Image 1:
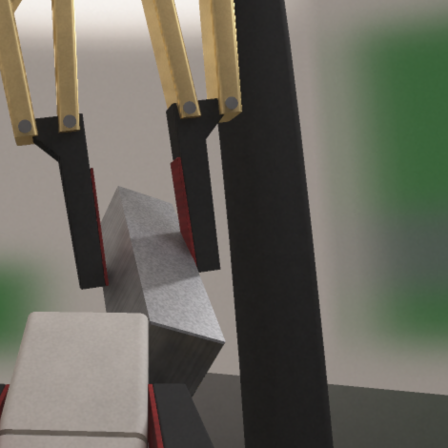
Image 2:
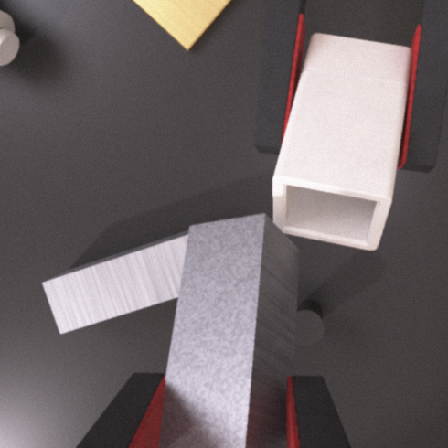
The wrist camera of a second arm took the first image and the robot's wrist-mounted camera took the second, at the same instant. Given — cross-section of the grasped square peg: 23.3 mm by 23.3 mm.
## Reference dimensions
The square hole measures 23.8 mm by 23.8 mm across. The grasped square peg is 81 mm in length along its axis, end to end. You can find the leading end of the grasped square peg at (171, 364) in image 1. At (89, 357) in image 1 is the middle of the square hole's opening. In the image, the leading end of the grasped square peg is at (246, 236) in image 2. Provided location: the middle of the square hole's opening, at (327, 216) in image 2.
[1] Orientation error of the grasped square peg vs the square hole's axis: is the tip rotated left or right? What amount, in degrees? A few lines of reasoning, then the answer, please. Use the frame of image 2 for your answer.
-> Tip at (246, 236)
50 mm back along its center line: (227, 423)
If it were straight, that would be at (195, 418)
The difference has a component of 32.3 px right
At about 4.15 px/mm, that's 32.3 / 4.15 = 7.8 mm
Its back end leans asin(7.8 / 50) = 9° that way, so its tip points left
So: left, 9°
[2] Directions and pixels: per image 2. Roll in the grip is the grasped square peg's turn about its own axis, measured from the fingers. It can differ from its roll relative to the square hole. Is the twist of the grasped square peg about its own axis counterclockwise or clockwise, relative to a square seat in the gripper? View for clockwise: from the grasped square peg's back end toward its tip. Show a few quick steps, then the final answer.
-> Across its tip, its midline runs from (212, 241) to (281, 231)
Square in the fingers, that would run from (207, 233) to (285, 239)
So it's rolled about 26° counterclockwise
So: counterclockwise
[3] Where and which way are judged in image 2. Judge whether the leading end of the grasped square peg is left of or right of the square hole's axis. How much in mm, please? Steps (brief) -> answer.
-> Tip at (246, 236), square hole at (327, 216)
Gap along the axis ≈ 6.8 mm
Pushed straight in, it lands at (252, 216)
Its miss has a component of 73.7 px left
Scale that way ≈ 3.54 px/mm
Offset = 73.7 / 3.54 = 20.8 mm
So: left, 20.8 mm
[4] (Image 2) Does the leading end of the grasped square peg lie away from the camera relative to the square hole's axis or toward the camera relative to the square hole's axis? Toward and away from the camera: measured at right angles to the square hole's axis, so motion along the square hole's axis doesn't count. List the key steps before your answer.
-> Image 2: tip at (246, 236), square hole at (327, 216)
Image 1: tip at (171, 364), square hole at (89, 357)
Let g be the gap along the axis, d the offset away from image 2's camera, and s the offset to the right in image 2
s ≈ -20.8 mm
In image 2 it looks 10.3 mm out along the axis: 0.87 g + 0.48 d + 0.03 s = 10.3
In image 1 it looks 0.8 mm out along the axis: 0.69 g - 0.71 d - 0.17 s = 0.8
Solving: g = 6.8 mm, d = 10.5 mm
So: away
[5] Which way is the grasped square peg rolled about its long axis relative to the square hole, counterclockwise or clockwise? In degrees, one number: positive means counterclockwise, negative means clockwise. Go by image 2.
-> 24
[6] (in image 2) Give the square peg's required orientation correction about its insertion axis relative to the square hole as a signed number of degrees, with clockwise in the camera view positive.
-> 24°
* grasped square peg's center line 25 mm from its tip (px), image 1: (156, 308)
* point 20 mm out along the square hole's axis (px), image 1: (95, 309)
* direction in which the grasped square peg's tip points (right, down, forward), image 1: [0.10, 0.42, -0.90]
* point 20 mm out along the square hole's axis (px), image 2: (314, 283)
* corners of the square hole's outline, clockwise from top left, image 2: (285, 185), (376, 203), (365, 244), (285, 228)
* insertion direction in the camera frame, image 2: [0.22, -0.82, 0.52]
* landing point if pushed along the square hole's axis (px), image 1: (171, 382)
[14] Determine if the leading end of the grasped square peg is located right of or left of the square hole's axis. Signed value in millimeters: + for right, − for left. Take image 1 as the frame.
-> 22.1
